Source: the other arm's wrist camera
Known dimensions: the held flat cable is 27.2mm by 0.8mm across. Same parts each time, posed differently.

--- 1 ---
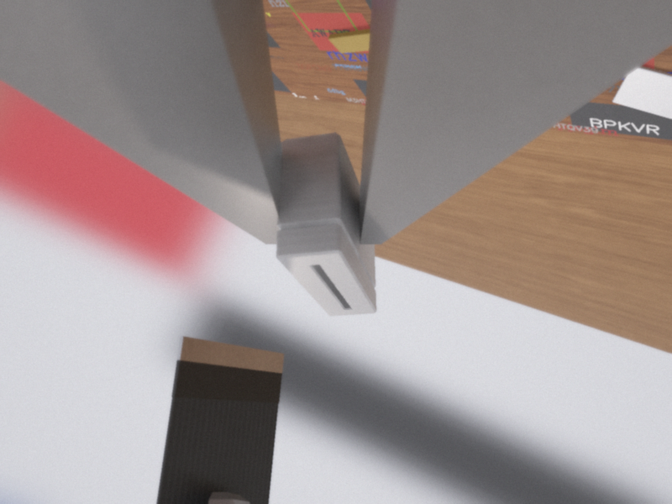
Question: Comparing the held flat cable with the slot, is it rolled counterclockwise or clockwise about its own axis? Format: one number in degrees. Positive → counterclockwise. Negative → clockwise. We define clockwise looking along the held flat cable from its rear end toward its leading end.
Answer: +20

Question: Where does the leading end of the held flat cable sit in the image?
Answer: (237, 345)

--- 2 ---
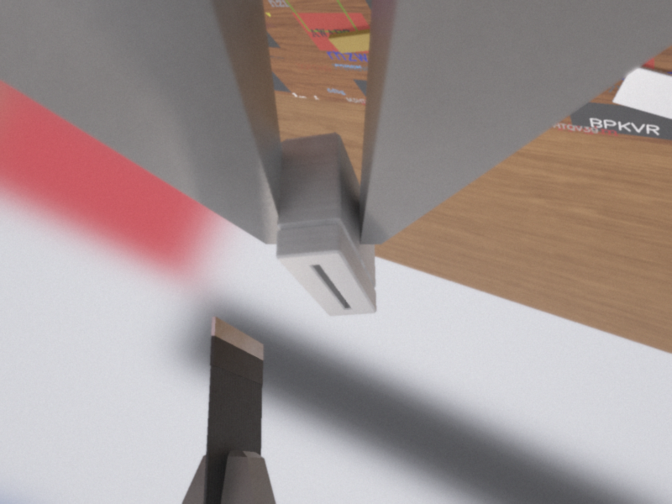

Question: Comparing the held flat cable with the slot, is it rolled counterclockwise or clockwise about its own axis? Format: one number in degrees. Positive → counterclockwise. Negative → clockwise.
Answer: +1

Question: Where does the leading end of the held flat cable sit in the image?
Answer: (240, 331)

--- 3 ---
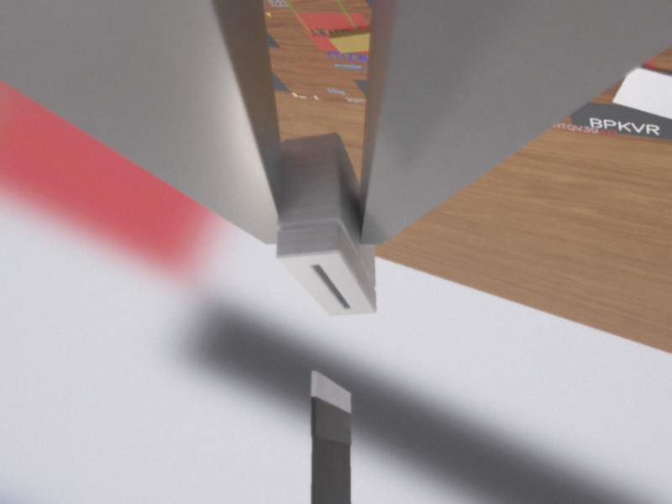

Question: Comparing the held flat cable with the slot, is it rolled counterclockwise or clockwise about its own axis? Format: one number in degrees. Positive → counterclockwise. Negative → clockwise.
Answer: 0

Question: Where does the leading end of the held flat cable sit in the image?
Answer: (333, 383)

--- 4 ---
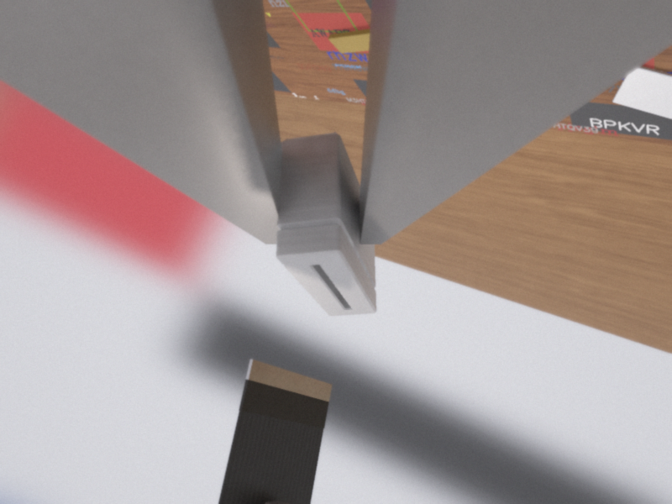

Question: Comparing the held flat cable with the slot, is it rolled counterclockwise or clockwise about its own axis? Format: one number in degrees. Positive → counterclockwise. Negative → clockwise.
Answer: +22

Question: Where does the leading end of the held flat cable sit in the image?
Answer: (294, 372)

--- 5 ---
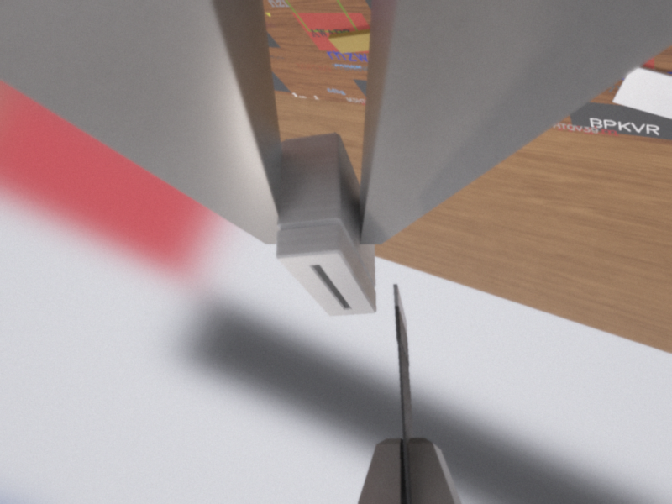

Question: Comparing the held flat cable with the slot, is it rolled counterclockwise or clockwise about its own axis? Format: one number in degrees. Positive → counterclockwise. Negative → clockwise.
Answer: -3

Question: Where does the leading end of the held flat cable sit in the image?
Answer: (400, 304)

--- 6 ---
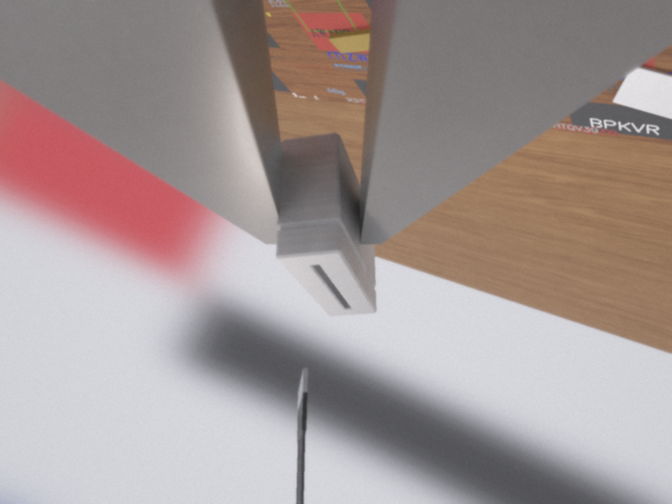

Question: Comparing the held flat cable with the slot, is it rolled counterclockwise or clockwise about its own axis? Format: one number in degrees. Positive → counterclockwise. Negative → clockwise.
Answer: -19

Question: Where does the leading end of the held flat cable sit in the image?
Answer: (302, 381)

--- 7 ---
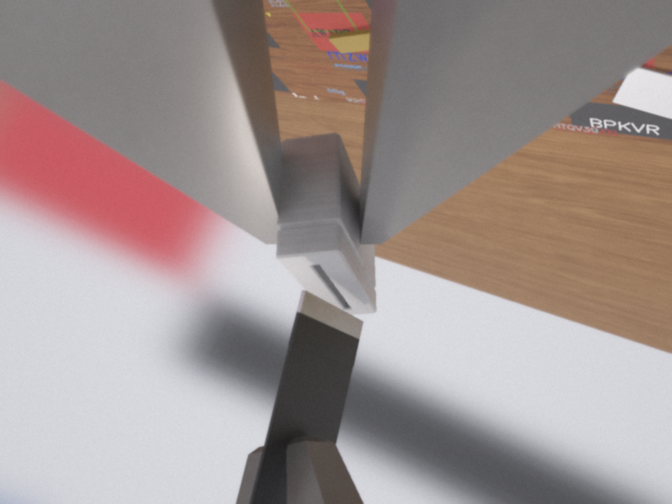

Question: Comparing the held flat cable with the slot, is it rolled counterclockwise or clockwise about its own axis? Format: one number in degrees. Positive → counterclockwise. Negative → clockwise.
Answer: +11

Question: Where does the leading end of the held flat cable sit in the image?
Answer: (336, 307)

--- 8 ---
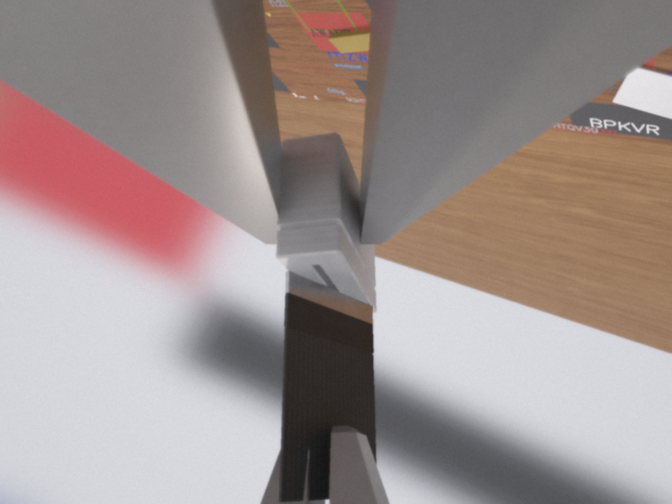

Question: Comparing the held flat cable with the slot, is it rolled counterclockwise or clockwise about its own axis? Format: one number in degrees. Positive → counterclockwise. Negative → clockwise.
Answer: +23

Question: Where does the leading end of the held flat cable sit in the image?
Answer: (333, 290)
